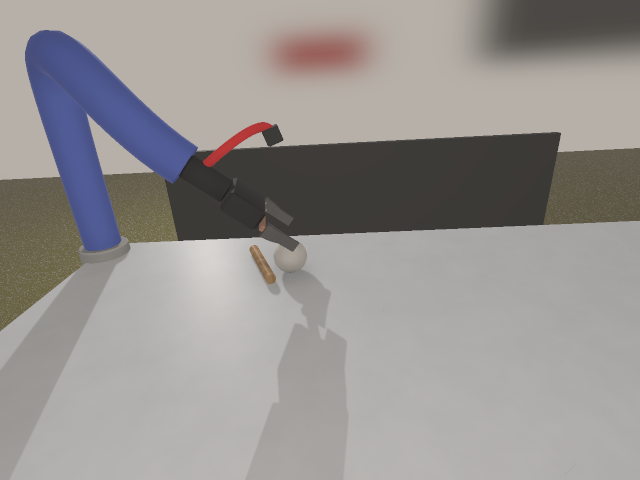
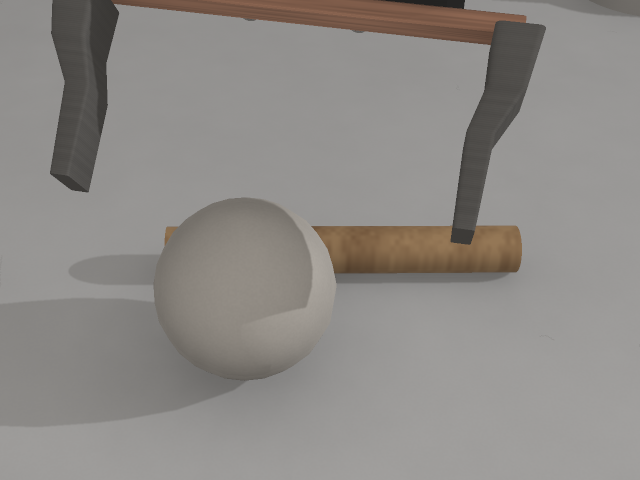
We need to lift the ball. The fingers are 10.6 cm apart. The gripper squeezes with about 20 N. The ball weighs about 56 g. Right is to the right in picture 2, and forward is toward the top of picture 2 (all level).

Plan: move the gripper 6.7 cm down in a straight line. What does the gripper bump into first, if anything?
The table
